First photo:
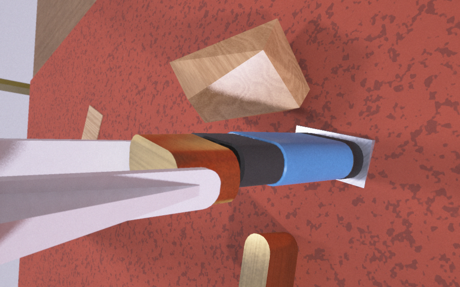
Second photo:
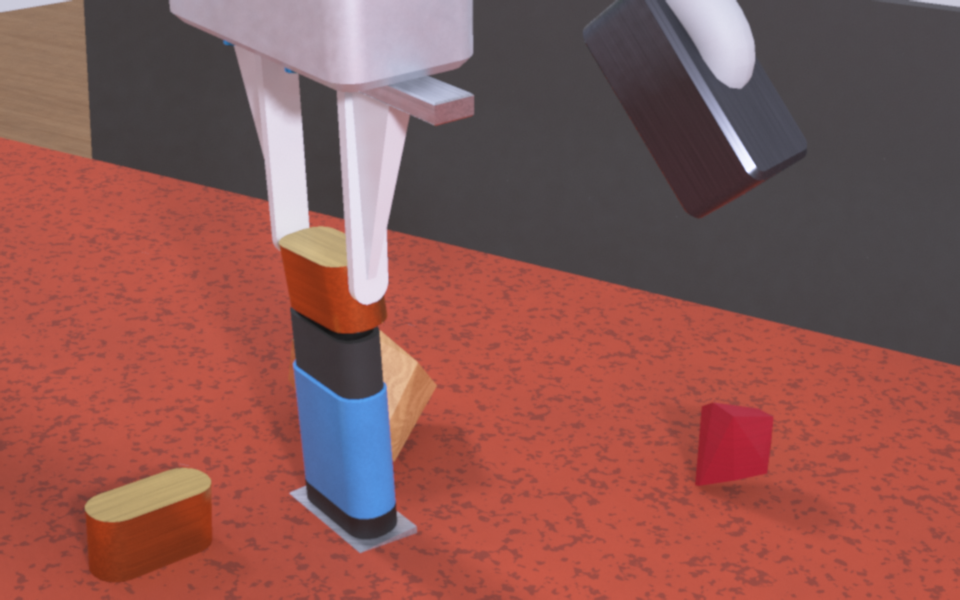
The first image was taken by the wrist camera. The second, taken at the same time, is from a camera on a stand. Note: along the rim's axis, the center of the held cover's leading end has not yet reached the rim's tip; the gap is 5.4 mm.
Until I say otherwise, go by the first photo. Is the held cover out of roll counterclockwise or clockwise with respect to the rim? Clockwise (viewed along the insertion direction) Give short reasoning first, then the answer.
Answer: Across its leading end, its midline runs from (205, 189) to (209, 140)
Matched to the rim, that would run from (205, 190) to (209, 140)
So it's rolled about 2° clockwise
Answer: Clockwise
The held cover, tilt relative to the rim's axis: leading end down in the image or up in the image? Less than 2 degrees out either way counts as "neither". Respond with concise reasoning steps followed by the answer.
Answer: Leading end at (207, 165)
20 mm back along its center line: (155, 169)
If it were straight, that would be at (157, 168)
The difference has a component of 1.0 px down in the image
At about 3.06 px/mm, that's 1.0 / 3.06 = 0.3 mm
Its back end leans asin(0.3 / 20) = 1° that way, so its leading end points up in the image
Answer: neither
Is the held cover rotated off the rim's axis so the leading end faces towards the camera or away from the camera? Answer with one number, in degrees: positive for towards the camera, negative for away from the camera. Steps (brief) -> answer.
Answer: If it were straight, the held cover would be seen about 54° from end-on
It's seen about 59° from end-on
Its back end leans 59 - 54 = 5° away from the camera, so its leading end points towards the camera
Answer: 5
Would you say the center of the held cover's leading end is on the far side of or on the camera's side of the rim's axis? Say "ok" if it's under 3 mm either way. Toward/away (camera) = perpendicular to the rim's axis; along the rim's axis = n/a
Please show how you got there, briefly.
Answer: The first photo: leading end at (207, 165), rim at (211, 158)
The second photo: leading end at (338, 310), rim at (333, 319)
Let g be the gap along the axis, d the offset away from the first photo's camera, and s the offset downward in the first photo
s ≈ 2.5 mm
In the first photo it looks 1.4 mm out along the axis: 0.8 g + 0.6 d - 0.01 s = 1.4
In the second photo it looks 1.6 mm across the axis (right is positive): -0.7 d - 0.72 s = 1.6
Solving: g = 5.4 mm, d = -4.9 mm
Answer: Camera's side
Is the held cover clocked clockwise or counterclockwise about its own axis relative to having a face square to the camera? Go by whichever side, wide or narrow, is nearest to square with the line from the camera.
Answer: Clockwise
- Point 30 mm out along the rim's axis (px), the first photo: (137, 161)
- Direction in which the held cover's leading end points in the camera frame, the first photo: [0.82, -0.03, 0.57]
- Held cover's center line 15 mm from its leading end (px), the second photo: (330, 266)
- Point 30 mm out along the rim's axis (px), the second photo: (325, 231)
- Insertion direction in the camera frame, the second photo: [0.04, 0.90, 0.44]
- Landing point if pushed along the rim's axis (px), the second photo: (339, 326)
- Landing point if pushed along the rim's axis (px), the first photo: (219, 164)
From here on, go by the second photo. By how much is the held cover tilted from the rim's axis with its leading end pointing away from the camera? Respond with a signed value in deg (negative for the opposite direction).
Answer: -3
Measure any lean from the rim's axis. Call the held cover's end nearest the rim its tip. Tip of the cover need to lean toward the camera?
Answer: No
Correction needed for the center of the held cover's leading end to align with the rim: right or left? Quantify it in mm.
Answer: 1.6 mm left
